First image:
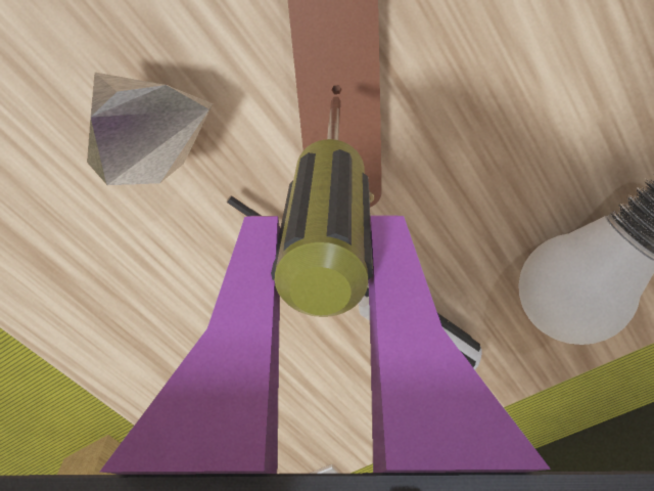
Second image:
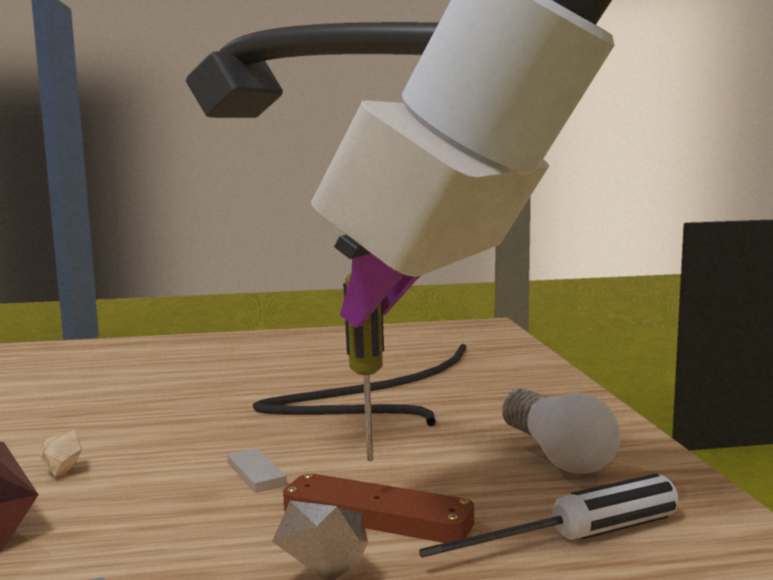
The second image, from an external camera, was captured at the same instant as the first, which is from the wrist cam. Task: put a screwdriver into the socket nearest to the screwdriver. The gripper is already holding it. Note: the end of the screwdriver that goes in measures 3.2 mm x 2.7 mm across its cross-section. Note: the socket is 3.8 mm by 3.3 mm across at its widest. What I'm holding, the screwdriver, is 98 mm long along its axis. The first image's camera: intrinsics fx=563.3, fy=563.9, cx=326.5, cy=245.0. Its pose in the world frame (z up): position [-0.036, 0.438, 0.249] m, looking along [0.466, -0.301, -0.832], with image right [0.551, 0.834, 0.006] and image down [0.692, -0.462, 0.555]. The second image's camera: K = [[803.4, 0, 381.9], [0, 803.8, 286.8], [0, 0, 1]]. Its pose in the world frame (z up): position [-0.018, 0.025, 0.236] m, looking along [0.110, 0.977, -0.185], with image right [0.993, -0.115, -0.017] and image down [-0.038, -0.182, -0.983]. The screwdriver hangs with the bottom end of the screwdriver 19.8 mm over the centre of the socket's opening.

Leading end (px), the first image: (335, 100)
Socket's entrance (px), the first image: (336, 89)
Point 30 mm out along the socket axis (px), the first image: (338, 121)
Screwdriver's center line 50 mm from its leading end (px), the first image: (330, 170)
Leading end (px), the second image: (370, 460)
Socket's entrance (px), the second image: (376, 497)
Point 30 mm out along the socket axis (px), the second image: (375, 441)
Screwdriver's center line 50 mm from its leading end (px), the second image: (366, 366)
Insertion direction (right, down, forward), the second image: [0.02, 0.98, 0.18]
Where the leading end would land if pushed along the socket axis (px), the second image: (371, 496)
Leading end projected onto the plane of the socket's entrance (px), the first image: (334, 81)
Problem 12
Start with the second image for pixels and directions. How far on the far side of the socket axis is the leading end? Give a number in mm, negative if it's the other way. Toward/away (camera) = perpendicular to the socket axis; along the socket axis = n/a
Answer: 0.8
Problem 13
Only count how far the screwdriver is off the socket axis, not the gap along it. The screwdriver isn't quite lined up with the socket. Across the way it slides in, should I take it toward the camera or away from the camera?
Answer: toward
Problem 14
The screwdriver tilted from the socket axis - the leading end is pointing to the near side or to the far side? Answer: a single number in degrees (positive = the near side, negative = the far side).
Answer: -2
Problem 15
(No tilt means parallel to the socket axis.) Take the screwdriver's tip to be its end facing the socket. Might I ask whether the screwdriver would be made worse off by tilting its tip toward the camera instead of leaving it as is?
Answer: No
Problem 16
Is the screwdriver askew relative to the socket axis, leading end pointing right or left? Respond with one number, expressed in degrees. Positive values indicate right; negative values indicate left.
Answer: 1
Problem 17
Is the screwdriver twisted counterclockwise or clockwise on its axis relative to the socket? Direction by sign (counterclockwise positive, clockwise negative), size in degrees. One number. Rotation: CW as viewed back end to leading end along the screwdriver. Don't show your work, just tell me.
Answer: -4
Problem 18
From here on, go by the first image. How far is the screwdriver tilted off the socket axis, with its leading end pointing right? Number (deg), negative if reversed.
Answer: 3
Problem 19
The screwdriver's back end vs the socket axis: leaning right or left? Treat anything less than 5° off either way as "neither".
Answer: neither
